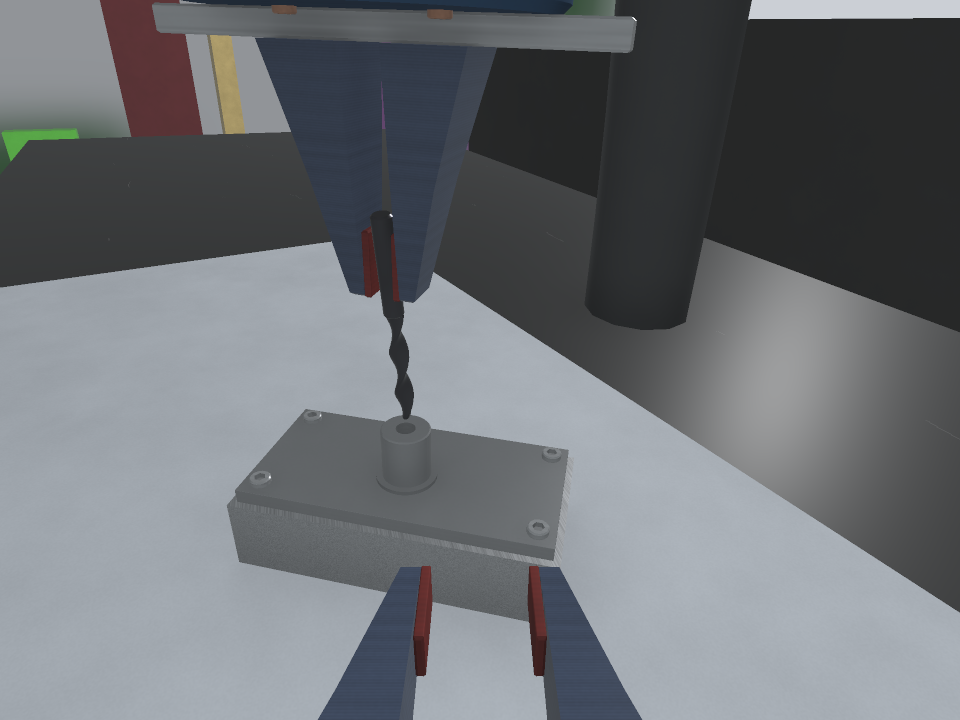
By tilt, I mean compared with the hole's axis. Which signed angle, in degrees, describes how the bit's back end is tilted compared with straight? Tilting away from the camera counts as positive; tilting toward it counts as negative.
-6°
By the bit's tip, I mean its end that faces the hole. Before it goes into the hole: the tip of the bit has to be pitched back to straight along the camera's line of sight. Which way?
Toward the lens
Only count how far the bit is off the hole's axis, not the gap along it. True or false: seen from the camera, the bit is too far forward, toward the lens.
False
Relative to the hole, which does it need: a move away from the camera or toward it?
toward
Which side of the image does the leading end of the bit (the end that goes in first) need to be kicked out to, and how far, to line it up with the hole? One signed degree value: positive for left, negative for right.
4°
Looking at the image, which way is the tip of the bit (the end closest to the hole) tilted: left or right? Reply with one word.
right
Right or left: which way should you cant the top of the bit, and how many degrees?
Right, 4 degrees
